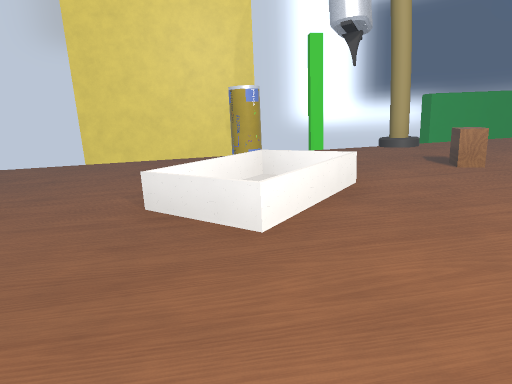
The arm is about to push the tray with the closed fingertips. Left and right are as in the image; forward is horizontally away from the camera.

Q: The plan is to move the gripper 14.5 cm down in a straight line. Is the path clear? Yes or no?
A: Yes
